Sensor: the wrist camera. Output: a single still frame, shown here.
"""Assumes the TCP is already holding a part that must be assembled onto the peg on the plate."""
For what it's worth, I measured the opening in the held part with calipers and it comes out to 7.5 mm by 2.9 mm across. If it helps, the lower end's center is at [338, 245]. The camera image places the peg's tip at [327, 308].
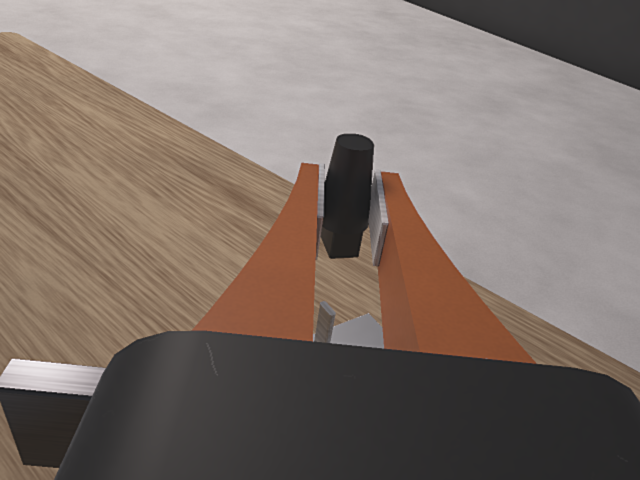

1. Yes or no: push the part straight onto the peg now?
No. Roll the part 19° counterclockwise, as seen from its rear end. Then slide it straight on.

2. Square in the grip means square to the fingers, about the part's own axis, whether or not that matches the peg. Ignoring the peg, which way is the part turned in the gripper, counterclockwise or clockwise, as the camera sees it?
It's turned counterclockwise in the gripper.

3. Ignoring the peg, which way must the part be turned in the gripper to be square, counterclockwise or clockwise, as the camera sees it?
It must be turned clockwise in the gripper.

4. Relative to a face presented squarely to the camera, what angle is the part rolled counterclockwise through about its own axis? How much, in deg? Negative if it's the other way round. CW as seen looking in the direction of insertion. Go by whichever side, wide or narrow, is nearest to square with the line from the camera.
21

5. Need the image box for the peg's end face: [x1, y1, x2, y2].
[320, 301, 335, 315]

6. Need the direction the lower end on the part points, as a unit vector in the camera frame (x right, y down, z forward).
[-0.10, 0.81, 0.57]

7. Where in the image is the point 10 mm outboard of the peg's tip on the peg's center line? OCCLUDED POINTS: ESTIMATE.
[331, 284]

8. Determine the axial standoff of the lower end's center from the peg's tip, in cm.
2.50 cm

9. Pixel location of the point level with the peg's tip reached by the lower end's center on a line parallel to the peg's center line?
[327, 307]

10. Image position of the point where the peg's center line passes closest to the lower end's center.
[338, 245]
